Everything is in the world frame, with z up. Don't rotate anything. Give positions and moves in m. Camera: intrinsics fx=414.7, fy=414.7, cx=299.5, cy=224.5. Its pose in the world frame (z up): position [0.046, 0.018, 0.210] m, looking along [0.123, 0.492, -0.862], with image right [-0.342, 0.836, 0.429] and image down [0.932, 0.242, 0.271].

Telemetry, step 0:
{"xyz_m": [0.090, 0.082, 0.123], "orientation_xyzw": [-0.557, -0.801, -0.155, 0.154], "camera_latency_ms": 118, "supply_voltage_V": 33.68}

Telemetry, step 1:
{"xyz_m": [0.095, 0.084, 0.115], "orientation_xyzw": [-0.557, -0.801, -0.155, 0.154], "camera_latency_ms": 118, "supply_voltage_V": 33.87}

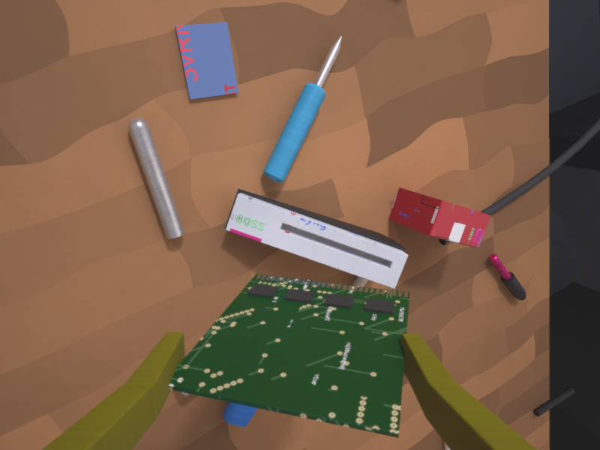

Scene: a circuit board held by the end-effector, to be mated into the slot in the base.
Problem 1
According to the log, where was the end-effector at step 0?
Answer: [0.090, 0.082, 0.123]
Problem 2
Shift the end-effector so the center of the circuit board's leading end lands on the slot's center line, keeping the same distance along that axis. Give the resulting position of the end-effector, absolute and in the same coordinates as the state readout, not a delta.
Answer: [0.089, 0.092, 0.119]
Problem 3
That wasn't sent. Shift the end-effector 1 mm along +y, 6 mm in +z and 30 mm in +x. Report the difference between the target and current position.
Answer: [0.030, 0.001, 0.006]
